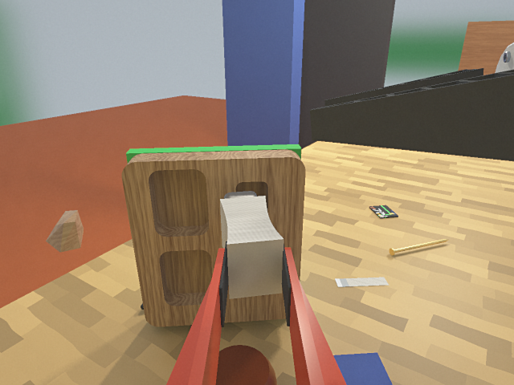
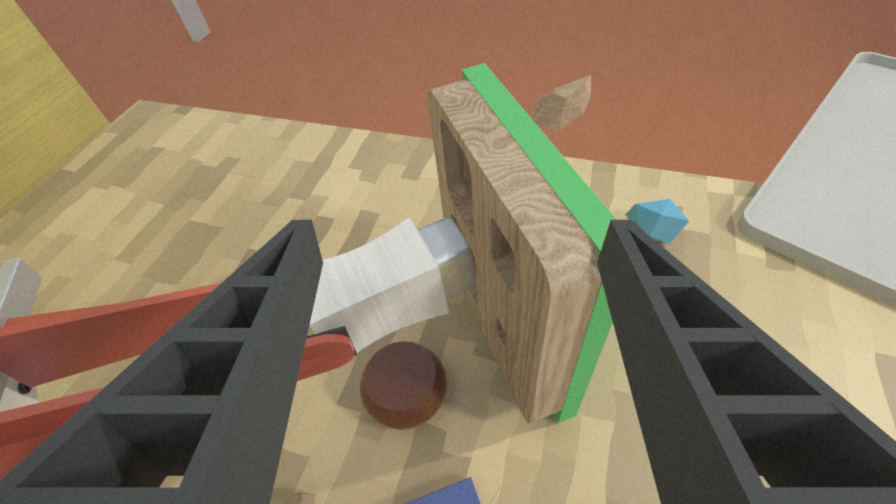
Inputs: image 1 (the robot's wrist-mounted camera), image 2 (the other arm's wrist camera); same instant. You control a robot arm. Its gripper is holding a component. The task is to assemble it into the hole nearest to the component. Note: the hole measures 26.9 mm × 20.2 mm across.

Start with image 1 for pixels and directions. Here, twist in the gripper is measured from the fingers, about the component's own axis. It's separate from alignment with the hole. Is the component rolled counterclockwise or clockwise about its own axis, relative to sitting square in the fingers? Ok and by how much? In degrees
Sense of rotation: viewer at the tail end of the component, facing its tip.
0 degrees

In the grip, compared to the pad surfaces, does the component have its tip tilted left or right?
Left

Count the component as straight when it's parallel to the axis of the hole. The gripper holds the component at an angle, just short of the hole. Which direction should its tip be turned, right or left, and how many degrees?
Right, 4 degrees

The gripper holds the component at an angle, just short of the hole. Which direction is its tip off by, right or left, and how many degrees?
Left, 4 degrees

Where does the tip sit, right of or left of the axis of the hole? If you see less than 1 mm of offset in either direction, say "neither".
Left

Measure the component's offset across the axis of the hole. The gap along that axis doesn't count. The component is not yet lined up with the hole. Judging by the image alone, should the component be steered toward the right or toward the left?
Toward the right

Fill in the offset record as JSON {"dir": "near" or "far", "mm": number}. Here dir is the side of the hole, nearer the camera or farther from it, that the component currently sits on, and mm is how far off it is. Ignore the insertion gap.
{"dir": "near", "mm": 0.9}

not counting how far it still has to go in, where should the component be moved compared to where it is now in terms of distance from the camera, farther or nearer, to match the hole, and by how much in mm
farther, 0.9 mm

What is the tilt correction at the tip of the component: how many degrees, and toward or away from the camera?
3° away from the camera

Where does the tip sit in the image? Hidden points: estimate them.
[240, 210]

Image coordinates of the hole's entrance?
[252, 201]

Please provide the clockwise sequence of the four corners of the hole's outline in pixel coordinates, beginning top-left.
[235, 182], [268, 181], [267, 219], [236, 221]

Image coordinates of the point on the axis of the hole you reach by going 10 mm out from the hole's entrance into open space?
[253, 208]

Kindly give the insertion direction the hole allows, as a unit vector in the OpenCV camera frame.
[-0.08, -0.39, 0.92]

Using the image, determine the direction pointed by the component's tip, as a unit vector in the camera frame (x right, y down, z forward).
[-0.16, -0.42, 0.89]

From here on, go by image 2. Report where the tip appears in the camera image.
[463, 251]

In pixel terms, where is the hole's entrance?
[502, 256]

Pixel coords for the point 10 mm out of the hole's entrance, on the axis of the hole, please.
[476, 265]

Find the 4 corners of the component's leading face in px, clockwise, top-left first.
[448, 213], [471, 248], [476, 288], [455, 254]

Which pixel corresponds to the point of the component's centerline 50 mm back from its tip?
[336, 308]

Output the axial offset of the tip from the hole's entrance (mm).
12.2 mm

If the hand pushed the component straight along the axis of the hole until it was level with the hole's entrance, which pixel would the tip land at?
[493, 241]

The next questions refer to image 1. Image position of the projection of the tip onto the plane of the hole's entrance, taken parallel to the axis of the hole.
[239, 201]

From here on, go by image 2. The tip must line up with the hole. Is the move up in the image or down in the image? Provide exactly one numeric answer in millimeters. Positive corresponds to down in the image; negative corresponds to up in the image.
+6.5

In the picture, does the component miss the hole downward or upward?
It misses upward in the picture.

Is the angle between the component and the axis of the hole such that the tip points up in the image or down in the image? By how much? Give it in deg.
Up, 5 degrees

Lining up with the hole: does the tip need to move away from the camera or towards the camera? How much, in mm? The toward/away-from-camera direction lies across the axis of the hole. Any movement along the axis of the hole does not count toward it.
Towards, 4.7 mm

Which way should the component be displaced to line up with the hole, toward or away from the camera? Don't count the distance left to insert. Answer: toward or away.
toward
